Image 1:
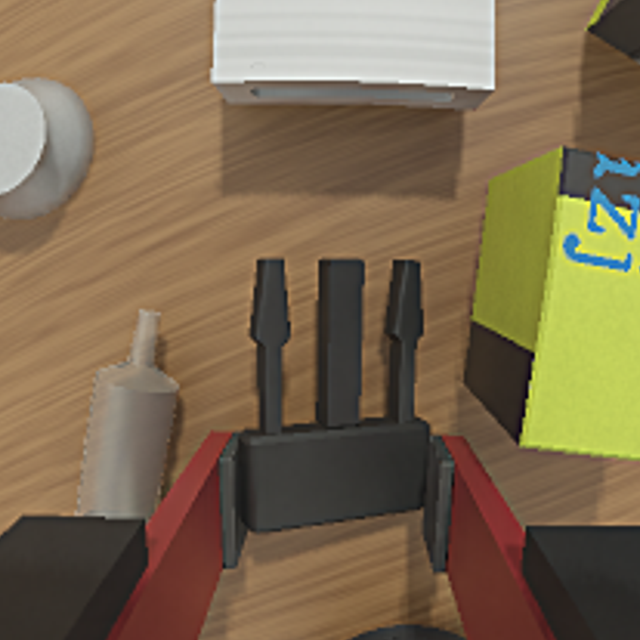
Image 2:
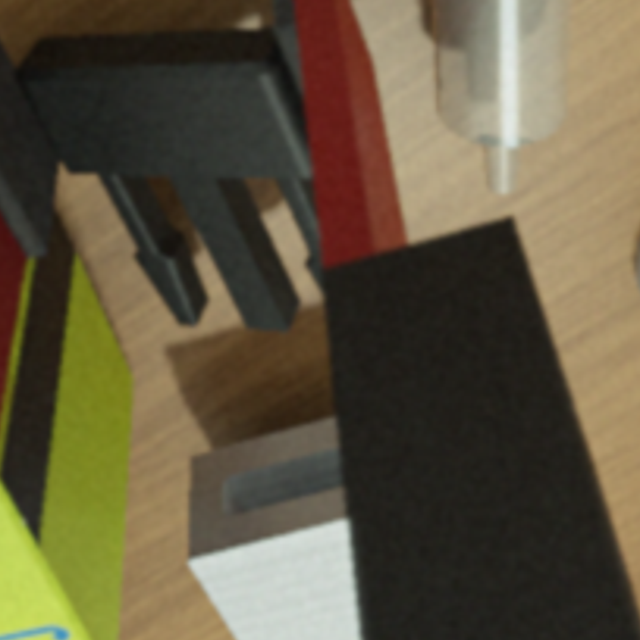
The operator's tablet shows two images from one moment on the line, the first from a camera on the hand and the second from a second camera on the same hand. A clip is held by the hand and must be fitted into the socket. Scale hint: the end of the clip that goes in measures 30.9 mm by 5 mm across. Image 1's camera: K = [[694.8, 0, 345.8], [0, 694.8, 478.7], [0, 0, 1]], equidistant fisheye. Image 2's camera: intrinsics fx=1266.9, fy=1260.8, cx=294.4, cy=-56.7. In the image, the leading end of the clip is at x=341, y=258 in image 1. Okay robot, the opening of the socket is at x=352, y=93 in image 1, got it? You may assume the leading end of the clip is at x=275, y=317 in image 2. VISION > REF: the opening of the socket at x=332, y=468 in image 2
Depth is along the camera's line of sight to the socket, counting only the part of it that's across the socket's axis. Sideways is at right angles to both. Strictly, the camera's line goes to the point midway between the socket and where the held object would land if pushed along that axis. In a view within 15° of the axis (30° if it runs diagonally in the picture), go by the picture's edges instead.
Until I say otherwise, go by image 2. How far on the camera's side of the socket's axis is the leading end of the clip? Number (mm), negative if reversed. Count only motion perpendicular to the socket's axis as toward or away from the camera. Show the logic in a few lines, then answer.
Image 2: leading end at x=275, y=317, socket at x=332, y=468
Image 1: leading end at x=341, y=258, socket at x=352, y=93
Let g be the gap along the axis, d the offset away from image 2's camera, and s the offset to the right in image 2
s ≈ 2.1 mm
In image 2 it looks 19.4 mm out along the axis: 0.63 g + 0.78 d - 0.01 s = 19.4
In image 1 it looks 27.6 mm out along the axis: 0.97 g + 0.22 d + 0.07 s = 27.6
Solving: g = 27.7 mm, d = 2.5 mm
Answer: -2.5

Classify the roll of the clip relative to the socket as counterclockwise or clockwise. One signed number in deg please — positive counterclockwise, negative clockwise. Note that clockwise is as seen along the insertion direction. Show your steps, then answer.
Across its leading end, its midline runs from x=184, y=310 to x=373, y=324
Matched to the socket, that would run from x=175, y=345 to x=377, y=288
So it's rolled about 24° clockwise
Answer: -24

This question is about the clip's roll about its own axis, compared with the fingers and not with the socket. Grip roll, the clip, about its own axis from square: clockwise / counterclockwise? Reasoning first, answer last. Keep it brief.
Across its leading end, its midline runs from x=184, y=310 to x=373, y=324
Square in the fingers, that would run from x=175, y=345 to x=377, y=288
So it's rolled about 24° clockwise
Answer: clockwise

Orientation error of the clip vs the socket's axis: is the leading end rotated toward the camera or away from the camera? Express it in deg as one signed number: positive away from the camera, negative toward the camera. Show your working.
If it were straight, the clip would be seen about 45° from end-on
It's seen about 45° from end-on
Its back end leans 45 - 45 = 0°
Answer: 0
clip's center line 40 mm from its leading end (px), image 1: x=336, y=486
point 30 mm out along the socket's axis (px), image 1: x=348, y=273
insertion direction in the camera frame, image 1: [0.02, -0.95, -0.32]
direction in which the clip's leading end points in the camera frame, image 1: [0.02, -0.95, -0.32]
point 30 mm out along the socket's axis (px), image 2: x=261, y=326
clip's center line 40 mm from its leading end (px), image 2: x=162, y=86
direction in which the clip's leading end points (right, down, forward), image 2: [0.31, 0.81, 0.50]
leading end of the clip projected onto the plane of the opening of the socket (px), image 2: x=338, y=446
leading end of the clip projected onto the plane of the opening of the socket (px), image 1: x=345, y=97
